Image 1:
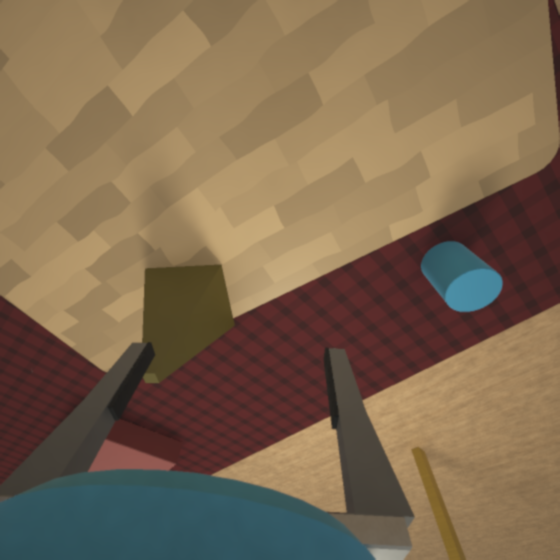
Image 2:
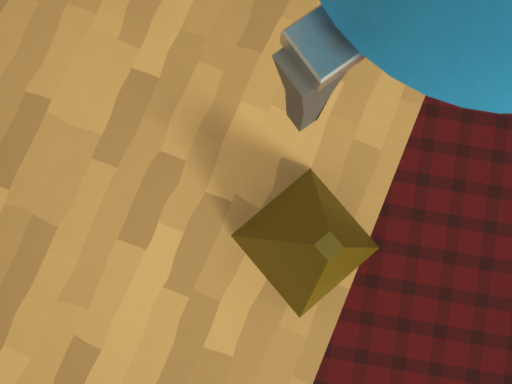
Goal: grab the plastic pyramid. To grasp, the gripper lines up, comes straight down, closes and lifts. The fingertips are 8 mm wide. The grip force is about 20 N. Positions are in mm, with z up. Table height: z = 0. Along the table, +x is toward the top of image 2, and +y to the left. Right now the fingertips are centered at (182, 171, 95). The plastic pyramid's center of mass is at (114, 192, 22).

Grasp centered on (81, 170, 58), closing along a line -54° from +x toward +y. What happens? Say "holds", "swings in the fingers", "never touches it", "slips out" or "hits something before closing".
never touches it
